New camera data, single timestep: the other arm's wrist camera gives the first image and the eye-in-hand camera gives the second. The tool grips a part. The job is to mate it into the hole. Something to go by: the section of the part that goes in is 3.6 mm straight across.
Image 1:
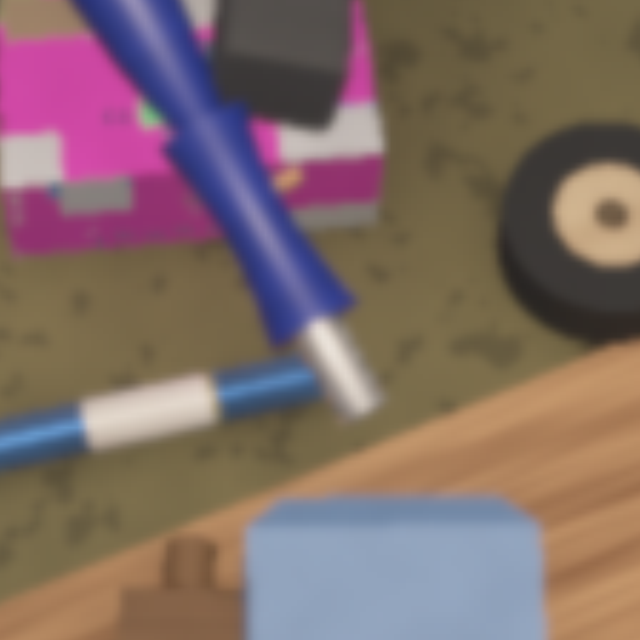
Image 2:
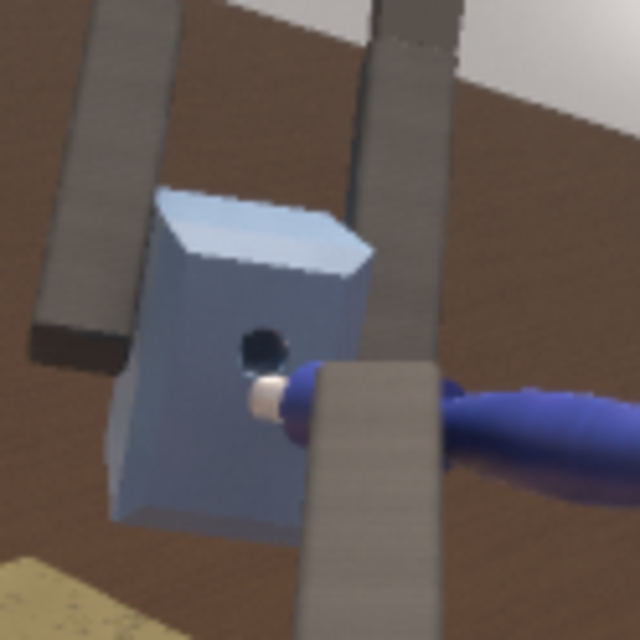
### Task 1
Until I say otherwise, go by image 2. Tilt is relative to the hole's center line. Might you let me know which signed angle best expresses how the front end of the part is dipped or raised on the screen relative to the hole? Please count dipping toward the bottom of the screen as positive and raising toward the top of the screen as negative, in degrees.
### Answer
+2°
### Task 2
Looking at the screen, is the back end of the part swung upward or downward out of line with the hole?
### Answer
upward
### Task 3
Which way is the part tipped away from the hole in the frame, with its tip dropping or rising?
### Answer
dropping
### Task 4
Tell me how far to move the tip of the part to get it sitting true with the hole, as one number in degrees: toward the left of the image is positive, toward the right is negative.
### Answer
-30°
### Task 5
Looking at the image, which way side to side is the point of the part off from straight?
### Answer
Left
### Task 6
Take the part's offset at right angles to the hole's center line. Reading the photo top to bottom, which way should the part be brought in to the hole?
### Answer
Toward the top
